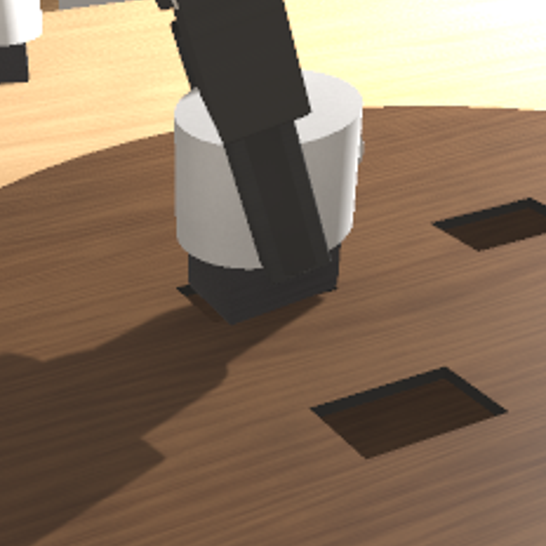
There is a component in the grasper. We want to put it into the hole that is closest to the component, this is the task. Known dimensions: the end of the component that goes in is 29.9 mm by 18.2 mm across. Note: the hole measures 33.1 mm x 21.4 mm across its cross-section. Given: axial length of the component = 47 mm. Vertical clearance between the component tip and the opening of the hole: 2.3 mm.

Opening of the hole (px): (256, 288)
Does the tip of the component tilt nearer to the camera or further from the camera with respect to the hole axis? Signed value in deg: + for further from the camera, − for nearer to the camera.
9
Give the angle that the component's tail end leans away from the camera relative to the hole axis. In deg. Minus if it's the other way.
-9
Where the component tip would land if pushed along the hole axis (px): (263, 296)
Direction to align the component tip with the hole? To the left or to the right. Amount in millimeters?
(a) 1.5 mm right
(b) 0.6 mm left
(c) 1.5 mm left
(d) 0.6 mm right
c
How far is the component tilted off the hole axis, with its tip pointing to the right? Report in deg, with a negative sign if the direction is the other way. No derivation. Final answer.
-3
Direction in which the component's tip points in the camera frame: [-0.01, 0.78, 0.62]
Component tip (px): (262, 288)
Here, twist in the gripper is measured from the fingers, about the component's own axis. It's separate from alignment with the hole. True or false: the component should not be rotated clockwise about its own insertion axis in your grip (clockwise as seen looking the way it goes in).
False
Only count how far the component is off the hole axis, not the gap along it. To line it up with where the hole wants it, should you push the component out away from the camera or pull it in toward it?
Push out
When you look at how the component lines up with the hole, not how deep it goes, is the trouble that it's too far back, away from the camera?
No
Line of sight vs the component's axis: 55 deg
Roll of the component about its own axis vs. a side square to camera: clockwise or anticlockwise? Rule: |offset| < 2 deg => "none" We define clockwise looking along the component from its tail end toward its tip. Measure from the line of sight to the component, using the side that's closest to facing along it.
Anticlockwise
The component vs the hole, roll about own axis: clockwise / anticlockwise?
Anticlockwise
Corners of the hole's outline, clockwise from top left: (175, 287), (295, 257), (339, 289), (214, 322)
